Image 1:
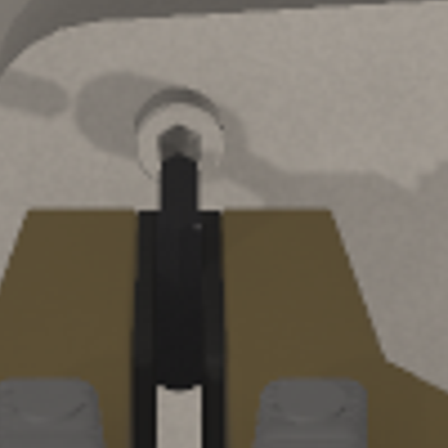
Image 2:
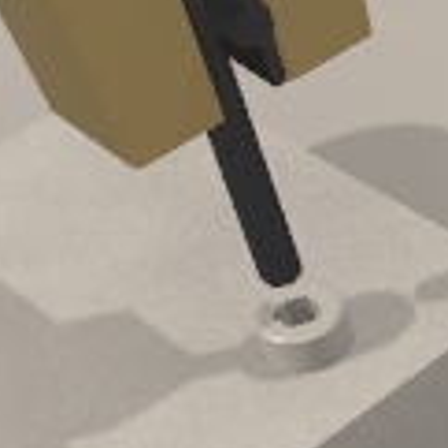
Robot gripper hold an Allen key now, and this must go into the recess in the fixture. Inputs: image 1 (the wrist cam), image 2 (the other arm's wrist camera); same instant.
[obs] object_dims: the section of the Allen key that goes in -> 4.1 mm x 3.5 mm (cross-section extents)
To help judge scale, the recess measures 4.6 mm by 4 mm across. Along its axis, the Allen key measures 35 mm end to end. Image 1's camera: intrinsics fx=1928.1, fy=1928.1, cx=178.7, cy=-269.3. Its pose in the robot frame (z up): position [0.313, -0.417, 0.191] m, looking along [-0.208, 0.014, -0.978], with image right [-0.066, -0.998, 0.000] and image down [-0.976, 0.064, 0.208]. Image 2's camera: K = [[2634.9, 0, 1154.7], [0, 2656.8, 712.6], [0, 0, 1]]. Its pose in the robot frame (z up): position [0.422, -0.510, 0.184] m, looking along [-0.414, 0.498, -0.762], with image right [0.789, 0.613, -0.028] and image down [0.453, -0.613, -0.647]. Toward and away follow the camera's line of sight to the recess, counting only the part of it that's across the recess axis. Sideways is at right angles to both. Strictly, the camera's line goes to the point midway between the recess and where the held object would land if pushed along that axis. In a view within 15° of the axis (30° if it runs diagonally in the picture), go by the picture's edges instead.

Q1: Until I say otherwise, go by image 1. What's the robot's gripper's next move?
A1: Roll the Allen key 4° counterclockwise, as seen from its rear end. Shift the Allen key 0.6 mm toward the camera. Then push it straight in.
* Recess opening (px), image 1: x=178, y=147
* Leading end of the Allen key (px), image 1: x=179, y=170
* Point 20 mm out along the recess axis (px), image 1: x=178, y=245
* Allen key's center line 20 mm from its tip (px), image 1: x=179, y=274
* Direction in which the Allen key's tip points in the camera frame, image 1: [0.00, -0.21, 0.98]
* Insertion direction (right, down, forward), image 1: [0.00, -0.21, 0.98]
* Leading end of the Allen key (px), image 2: x=282, y=276
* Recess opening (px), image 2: x=298, y=310
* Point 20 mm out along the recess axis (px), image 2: x=236, y=138
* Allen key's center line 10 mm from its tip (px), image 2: x=251, y=190
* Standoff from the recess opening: 3.8 mm
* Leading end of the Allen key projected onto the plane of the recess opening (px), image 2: x=293, y=307
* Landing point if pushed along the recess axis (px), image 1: x=179, y=153
